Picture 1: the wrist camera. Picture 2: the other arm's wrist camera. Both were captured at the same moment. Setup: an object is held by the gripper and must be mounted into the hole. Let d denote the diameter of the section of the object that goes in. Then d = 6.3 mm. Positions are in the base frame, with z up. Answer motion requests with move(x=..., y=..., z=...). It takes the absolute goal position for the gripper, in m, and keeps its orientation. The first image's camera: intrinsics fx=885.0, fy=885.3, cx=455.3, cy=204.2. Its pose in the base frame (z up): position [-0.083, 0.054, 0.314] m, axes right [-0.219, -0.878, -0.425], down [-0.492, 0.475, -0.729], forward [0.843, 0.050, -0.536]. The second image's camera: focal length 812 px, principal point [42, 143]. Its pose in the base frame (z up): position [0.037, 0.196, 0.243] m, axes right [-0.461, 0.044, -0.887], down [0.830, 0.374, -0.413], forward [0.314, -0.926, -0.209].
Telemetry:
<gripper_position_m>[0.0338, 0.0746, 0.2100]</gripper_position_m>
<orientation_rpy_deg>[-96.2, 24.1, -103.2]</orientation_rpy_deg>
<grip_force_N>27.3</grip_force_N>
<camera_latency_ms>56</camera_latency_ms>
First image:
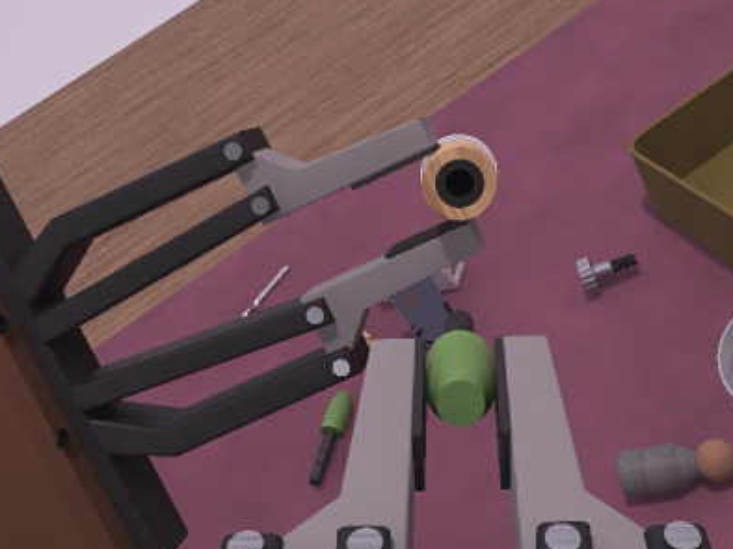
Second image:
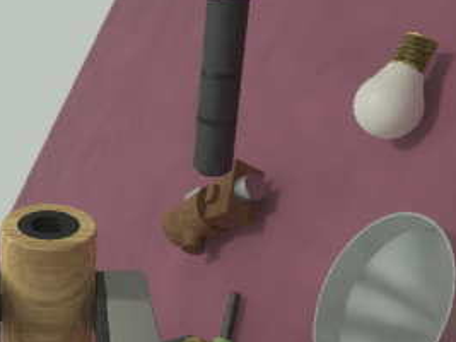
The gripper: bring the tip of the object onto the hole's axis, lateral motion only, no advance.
move(x=0.0455, y=0.0602, z=0.2330)
